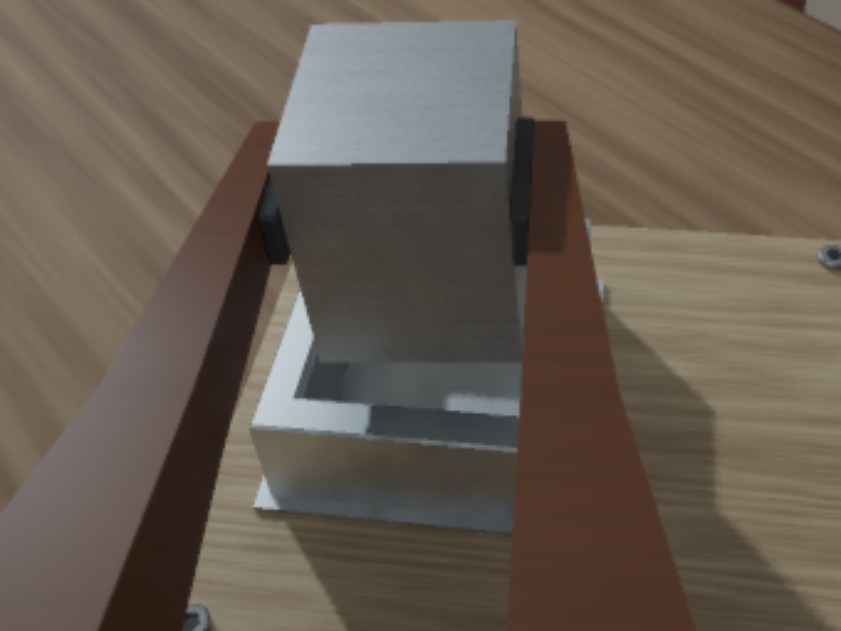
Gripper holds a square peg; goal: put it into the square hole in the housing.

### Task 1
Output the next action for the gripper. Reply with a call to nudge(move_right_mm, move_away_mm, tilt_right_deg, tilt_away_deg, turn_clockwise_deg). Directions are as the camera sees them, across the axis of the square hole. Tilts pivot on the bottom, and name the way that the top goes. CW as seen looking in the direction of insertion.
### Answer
nudge(-0.2, 0.0, 1, 0, 5)

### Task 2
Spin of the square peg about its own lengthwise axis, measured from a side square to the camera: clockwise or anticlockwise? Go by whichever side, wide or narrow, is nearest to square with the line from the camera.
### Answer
Clockwise
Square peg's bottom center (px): (431, 283)
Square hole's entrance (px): (433, 313)
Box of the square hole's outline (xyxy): [301, 229, 550, 412]
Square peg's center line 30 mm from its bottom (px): (406, 125)
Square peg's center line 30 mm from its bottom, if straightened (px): (408, 124)
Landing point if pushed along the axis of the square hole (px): (435, 312)
